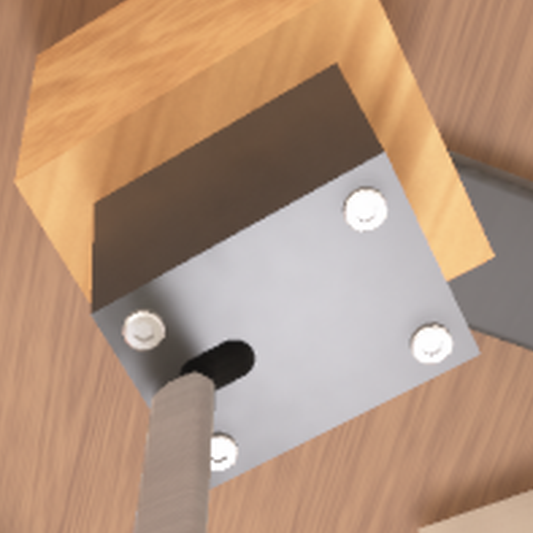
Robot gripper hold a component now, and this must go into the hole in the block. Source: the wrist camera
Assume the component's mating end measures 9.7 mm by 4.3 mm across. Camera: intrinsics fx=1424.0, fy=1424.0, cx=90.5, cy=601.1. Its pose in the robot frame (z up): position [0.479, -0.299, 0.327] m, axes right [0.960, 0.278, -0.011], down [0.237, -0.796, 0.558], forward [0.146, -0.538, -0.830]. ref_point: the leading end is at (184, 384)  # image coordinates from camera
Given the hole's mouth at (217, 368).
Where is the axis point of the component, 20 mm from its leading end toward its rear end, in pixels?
(177, 450)
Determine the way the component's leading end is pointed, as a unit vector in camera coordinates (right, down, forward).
[0.10, -0.56, 0.82]
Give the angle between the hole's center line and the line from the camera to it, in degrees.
25
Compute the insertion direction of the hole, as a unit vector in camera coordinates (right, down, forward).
[0.01, -0.56, 0.83]
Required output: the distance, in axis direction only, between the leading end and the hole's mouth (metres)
0.0004
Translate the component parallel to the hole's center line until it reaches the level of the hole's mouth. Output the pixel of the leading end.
(184, 383)
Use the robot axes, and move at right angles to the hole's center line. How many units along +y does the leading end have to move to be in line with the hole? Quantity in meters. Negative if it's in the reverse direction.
0.0037
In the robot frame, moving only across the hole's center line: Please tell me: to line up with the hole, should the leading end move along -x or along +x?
+x
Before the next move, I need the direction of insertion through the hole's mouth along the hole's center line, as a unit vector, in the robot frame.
[0.00, 0.00, -1.00]
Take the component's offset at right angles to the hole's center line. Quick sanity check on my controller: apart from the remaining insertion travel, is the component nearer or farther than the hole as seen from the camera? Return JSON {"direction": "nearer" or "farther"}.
{"direction": "farther"}
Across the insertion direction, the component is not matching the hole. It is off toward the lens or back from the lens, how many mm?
Back from the lens, 1.7 mm.
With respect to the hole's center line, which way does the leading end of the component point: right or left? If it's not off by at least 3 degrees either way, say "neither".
right
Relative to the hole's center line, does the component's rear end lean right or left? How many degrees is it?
5 degrees left
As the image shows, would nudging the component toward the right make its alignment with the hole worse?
No
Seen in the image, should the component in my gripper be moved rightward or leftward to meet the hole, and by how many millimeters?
Rightward, 4.9 mm
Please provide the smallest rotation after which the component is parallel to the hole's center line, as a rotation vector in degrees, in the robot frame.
[-2, 5, 0]
